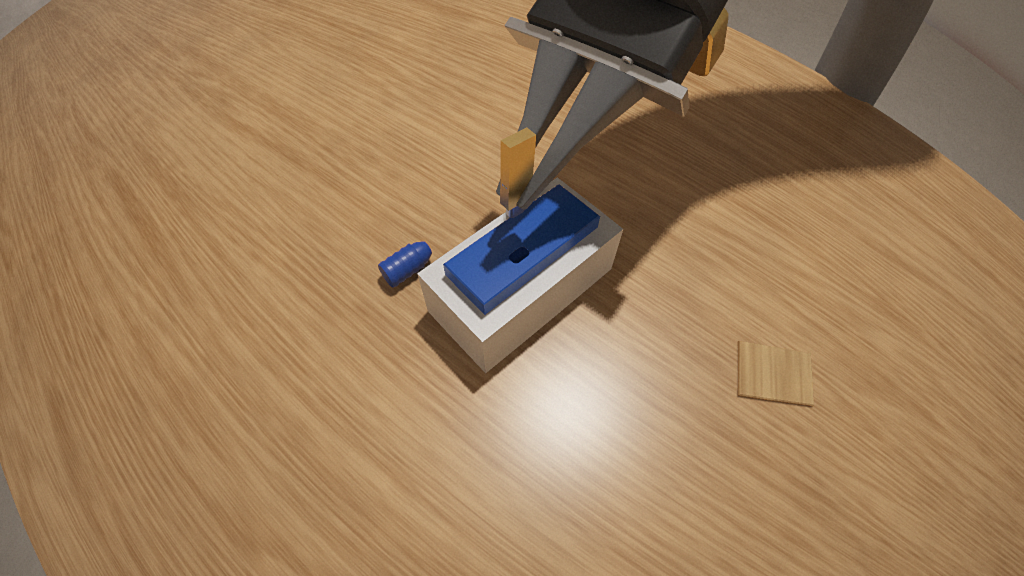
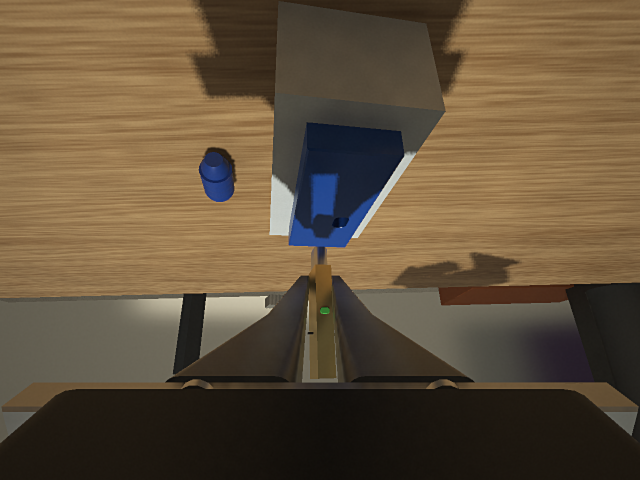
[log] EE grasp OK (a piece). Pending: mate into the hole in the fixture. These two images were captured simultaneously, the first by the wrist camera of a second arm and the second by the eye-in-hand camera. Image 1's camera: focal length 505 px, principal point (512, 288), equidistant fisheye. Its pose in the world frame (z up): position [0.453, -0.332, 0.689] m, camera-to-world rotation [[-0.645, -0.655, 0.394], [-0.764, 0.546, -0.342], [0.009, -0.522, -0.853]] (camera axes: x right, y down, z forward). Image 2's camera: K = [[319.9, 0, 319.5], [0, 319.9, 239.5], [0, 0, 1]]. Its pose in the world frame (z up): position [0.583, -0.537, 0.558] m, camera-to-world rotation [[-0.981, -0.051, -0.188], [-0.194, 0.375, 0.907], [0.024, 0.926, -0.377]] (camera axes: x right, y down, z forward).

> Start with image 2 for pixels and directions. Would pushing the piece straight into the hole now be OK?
No. Roll the piece 3.6° counterclockwise, as seen from its back end. Move the piece 9.0 mm right and 9.1 mm to the far side. Then push it straight in.
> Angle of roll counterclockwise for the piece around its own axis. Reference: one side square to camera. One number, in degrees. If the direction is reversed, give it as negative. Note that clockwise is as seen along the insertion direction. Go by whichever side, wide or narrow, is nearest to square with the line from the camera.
-13.1
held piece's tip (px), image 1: (515, 211)
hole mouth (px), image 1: (519, 254)
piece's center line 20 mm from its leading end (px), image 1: (516, 180)
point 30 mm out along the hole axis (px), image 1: (520, 212)
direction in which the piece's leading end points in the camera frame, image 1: [-0.02, 0.53, 0.85]
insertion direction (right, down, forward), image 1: [-0.01, 0.52, 0.85]
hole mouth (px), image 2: (340, 222)
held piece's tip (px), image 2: (318, 250)
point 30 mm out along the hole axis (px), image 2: (344, 294)
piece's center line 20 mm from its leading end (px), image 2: (320, 304)
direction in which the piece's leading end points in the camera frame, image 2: [-0.03, -0.92, 0.39]
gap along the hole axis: 15.2 mm
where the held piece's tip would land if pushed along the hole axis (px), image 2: (317, 213)
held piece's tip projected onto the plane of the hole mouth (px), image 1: (514, 232)
